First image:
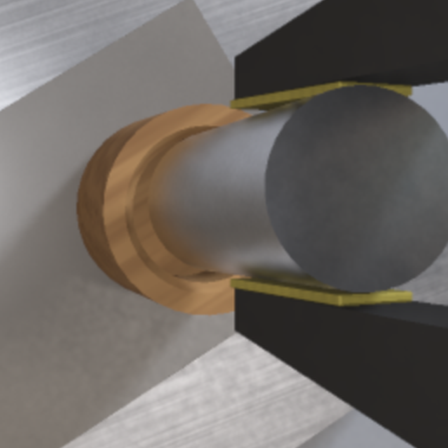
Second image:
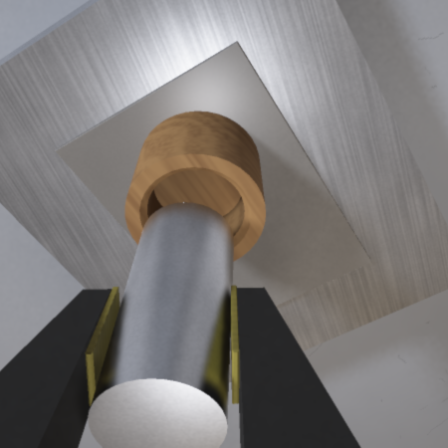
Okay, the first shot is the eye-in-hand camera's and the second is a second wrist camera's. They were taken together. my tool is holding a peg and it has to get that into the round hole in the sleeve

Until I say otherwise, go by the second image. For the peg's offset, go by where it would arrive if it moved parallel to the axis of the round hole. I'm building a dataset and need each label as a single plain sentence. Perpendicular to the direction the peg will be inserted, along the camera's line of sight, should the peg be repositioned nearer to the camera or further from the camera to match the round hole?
It should be repositioned nearer to the camera.

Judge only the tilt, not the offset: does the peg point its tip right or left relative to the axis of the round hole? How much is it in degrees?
2° right

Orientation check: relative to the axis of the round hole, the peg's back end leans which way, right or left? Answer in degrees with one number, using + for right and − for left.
-2
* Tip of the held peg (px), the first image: (216, 201)
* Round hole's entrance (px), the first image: (207, 209)
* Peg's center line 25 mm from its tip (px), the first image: (266, 196)
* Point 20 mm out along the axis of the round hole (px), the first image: (242, 211)
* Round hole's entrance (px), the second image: (195, 215)
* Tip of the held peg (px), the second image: (188, 240)
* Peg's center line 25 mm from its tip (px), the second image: (177, 303)
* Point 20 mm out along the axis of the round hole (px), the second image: (192, 258)
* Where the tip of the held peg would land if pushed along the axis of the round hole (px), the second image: (190, 220)
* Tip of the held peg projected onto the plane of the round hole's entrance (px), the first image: (199, 200)
